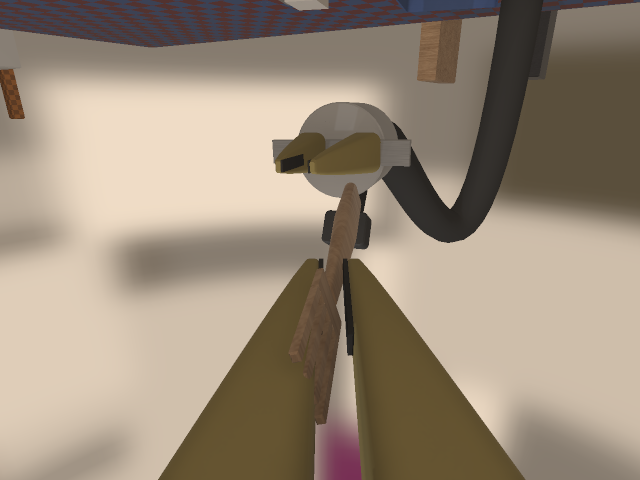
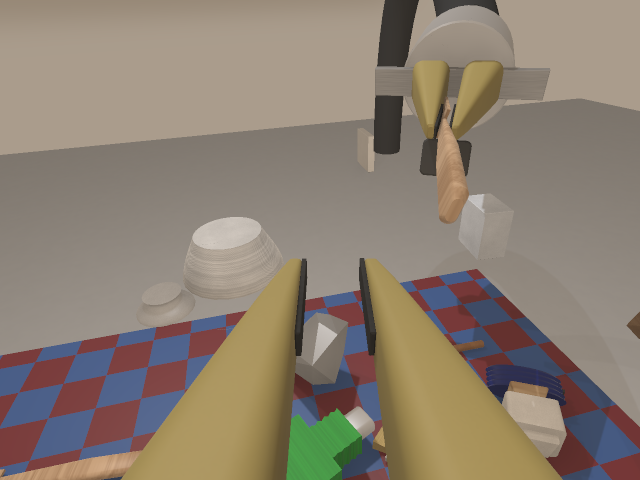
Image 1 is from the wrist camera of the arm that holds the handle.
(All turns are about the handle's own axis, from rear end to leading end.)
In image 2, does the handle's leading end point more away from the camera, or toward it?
Toward
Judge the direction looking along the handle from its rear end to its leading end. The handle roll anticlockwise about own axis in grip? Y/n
Yes
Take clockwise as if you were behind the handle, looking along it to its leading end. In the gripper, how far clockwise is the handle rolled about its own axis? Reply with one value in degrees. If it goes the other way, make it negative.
-17.0
